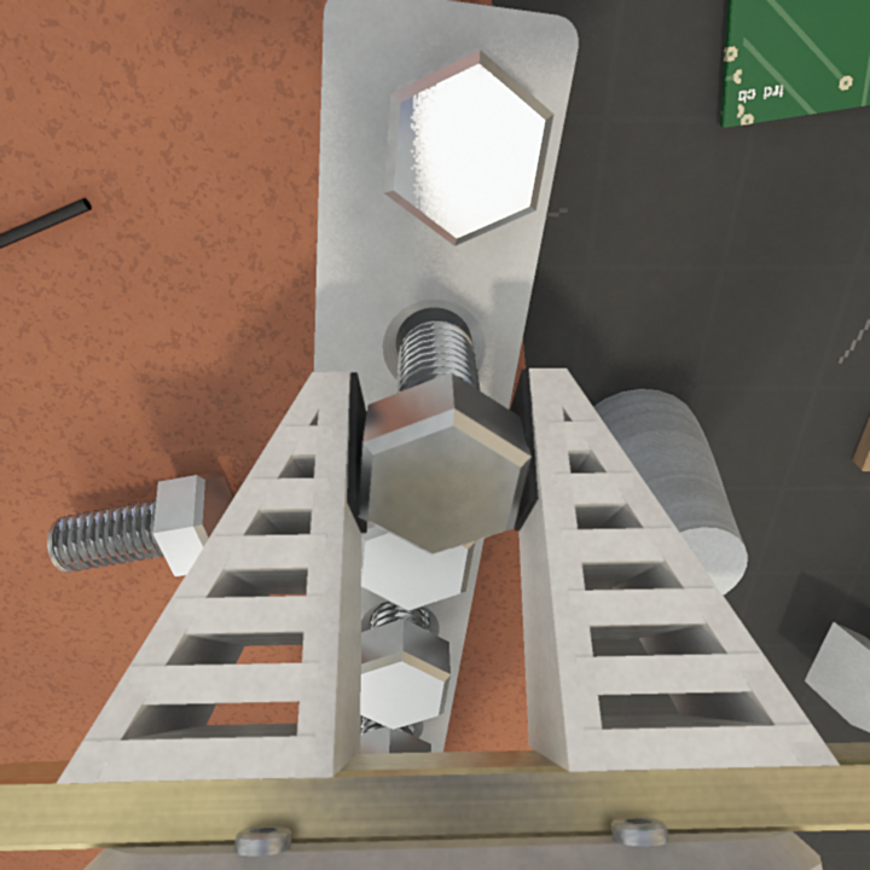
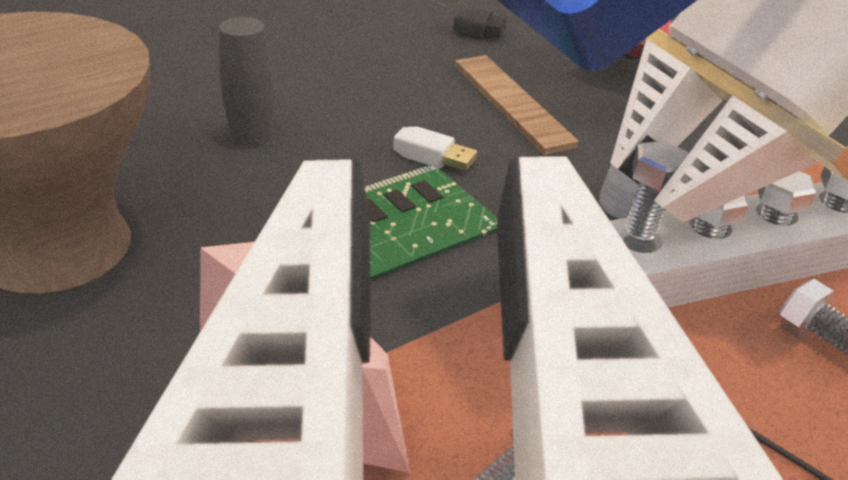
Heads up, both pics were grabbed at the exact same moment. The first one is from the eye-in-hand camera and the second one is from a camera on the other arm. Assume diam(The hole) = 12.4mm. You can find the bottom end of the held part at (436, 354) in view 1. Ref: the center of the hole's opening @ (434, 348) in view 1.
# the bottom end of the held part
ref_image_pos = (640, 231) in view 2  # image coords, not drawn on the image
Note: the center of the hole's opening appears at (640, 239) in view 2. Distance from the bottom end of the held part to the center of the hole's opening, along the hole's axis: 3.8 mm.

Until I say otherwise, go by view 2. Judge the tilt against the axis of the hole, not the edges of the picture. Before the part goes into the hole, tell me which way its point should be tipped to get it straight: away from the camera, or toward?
Away

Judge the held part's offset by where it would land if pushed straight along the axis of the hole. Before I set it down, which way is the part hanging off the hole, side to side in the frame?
Left

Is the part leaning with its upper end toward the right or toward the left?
Its upper end is leaning toward the right.

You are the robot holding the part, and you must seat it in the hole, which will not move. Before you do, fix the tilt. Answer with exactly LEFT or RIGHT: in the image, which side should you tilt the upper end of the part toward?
LEFT

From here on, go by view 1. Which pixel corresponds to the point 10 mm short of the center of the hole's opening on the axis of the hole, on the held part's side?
(435, 376)

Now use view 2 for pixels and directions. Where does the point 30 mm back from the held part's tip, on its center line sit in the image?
(662, 163)

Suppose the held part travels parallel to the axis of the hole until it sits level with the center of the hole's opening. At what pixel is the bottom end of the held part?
(638, 239)

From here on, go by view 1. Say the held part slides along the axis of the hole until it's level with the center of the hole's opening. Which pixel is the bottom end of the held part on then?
(436, 344)
